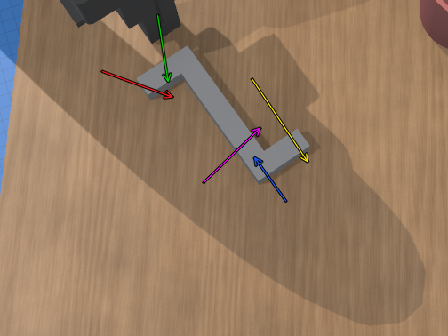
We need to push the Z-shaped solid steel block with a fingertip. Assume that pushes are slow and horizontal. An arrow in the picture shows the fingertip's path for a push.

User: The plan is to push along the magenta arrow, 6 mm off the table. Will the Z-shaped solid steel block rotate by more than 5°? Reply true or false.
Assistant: true
